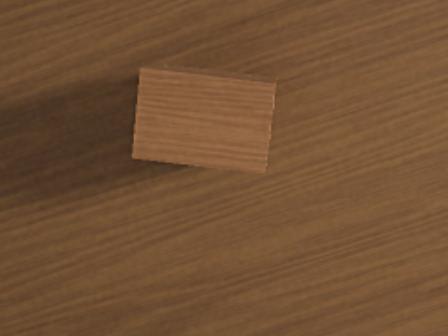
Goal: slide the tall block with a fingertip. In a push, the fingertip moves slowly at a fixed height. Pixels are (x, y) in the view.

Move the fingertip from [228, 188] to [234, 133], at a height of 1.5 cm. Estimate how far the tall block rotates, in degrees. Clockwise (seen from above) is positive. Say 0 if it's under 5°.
-14

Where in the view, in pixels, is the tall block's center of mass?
[213, 113]

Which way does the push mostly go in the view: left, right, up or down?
up
